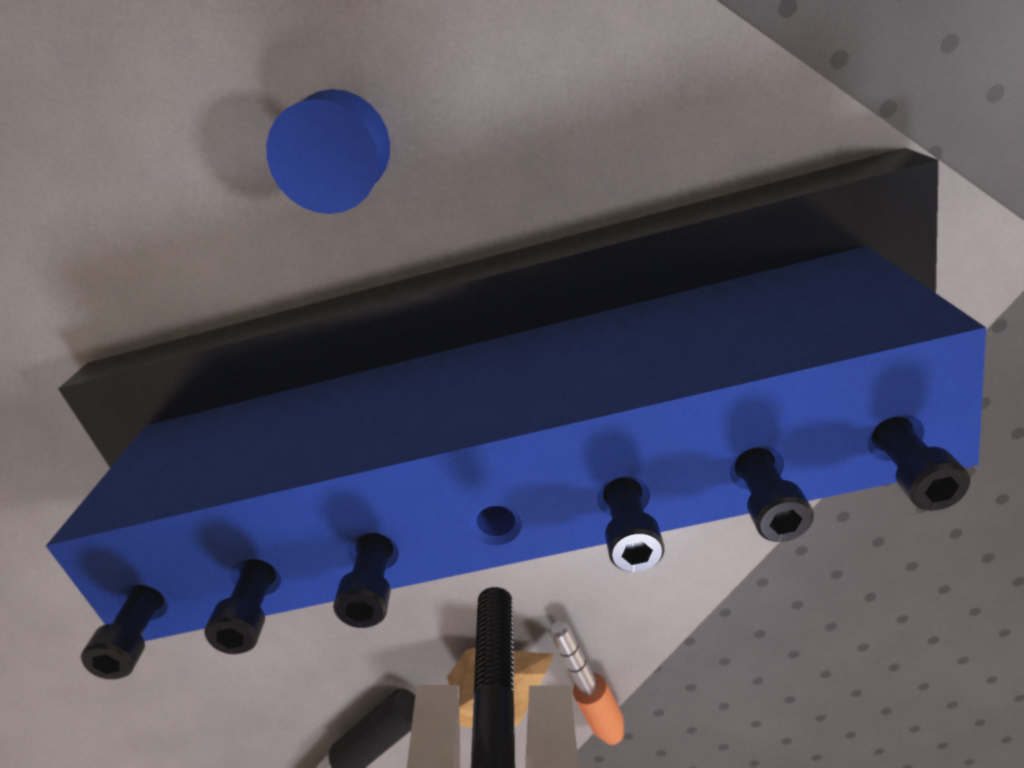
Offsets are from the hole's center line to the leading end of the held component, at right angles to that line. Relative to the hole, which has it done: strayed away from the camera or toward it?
away
